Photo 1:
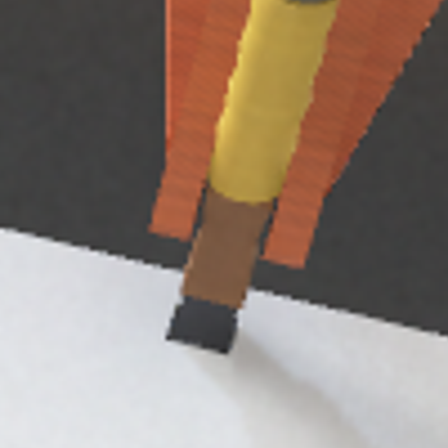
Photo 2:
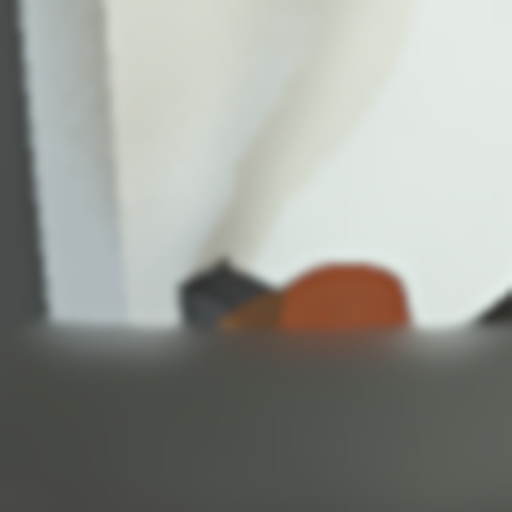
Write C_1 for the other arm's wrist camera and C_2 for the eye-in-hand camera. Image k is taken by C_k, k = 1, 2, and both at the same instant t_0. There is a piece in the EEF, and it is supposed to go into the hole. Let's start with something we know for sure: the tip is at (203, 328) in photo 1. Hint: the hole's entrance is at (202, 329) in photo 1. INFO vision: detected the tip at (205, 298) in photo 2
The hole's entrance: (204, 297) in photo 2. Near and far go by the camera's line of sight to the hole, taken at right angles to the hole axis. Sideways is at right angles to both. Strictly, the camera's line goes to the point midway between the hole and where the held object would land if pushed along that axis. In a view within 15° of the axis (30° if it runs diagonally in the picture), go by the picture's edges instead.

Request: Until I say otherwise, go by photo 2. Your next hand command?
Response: It's lined up and straight, so slide it straight in.
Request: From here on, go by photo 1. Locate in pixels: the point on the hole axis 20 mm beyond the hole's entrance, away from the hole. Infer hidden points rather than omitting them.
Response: (245, 176)
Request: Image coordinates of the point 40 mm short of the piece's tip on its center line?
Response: (293, 5)
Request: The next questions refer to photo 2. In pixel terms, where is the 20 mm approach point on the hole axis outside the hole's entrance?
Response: (365, 374)
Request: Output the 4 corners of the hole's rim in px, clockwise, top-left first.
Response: (178, 283), (227, 257), (229, 311), (181, 337)
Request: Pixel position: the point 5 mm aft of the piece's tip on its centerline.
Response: (243, 316)
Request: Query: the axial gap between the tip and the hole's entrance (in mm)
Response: 0 mm
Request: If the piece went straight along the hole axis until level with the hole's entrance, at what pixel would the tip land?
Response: (204, 297)
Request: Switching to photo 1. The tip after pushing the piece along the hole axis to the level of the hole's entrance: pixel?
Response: (202, 329)
